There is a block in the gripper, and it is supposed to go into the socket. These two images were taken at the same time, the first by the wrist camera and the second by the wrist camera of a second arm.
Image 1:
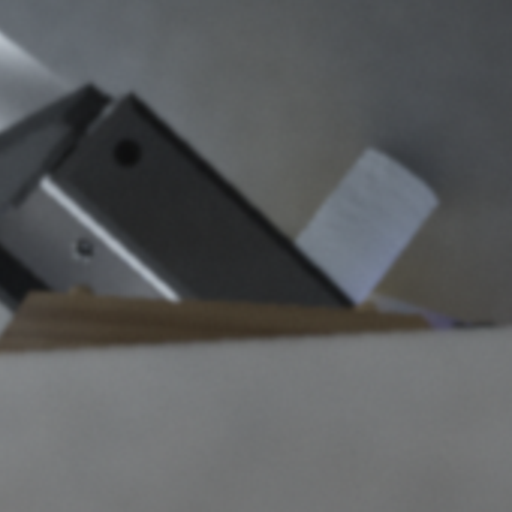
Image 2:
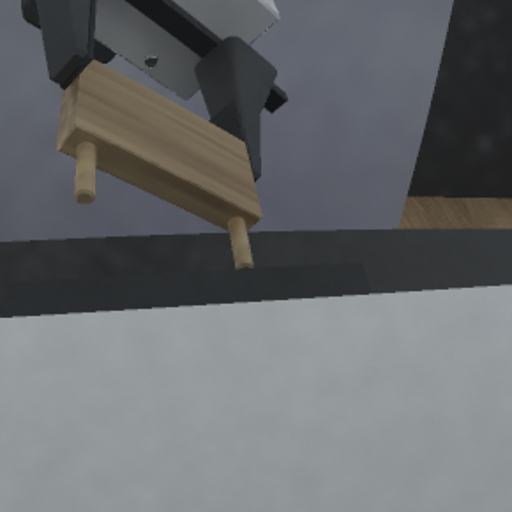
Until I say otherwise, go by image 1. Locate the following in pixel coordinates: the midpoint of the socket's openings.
(224, 242)
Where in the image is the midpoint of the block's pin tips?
(224, 304)
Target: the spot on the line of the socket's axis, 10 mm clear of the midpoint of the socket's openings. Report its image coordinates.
(232, 251)
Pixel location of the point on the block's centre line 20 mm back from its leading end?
(226, 339)
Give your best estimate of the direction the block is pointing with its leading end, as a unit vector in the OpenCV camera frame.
[0.00, -0.27, 0.96]
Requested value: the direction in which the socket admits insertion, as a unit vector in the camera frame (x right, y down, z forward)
[-0.11, -0.23, 0.97]
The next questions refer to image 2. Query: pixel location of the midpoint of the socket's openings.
(154, 308)
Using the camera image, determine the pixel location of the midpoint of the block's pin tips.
(170, 237)
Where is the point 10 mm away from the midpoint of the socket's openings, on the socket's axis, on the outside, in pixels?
(155, 273)
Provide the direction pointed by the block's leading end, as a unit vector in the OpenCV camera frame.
[0.07, 0.79, -0.61]
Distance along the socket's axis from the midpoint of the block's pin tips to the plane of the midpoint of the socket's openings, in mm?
13.8 mm
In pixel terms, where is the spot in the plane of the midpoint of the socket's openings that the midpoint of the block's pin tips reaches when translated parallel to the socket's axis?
(171, 283)
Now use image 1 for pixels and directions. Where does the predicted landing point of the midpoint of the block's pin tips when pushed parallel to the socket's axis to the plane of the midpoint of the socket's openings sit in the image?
(213, 289)
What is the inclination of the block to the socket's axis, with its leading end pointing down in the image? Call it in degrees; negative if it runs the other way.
-2
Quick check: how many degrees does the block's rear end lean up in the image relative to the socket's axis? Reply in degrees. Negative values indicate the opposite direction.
-2
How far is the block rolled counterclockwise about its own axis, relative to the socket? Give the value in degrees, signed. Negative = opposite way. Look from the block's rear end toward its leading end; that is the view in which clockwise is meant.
40
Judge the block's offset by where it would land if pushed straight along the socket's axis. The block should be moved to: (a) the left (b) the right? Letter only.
b
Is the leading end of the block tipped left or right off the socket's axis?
Right
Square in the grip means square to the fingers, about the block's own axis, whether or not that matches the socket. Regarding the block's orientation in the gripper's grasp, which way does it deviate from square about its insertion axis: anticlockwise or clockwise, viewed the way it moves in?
Clockwise
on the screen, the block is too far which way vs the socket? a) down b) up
a
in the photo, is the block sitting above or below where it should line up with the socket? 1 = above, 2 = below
2
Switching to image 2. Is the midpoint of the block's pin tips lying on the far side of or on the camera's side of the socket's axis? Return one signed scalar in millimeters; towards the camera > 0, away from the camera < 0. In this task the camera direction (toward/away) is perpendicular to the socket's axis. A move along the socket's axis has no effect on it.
6.8
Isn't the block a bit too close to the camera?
Yes
